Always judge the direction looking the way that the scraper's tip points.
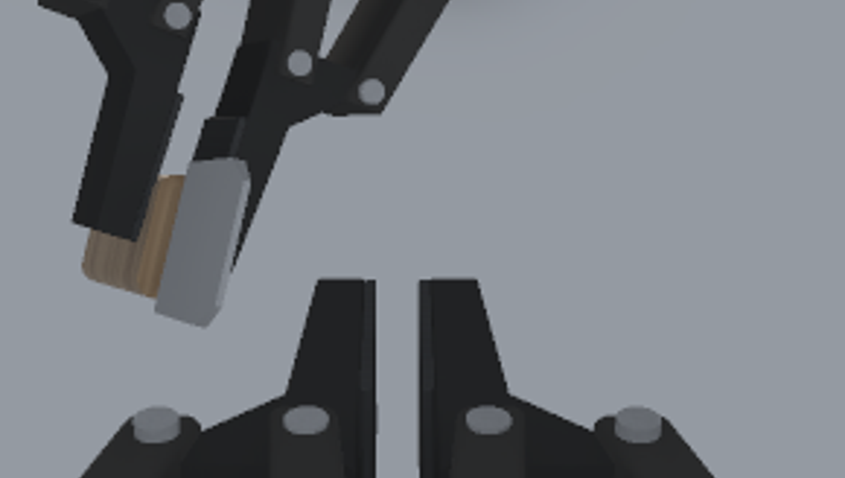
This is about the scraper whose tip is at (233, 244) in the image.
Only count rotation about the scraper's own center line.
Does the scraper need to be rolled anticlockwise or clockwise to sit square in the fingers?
Anticlockwise
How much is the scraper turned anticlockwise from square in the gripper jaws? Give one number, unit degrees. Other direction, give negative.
-4.2
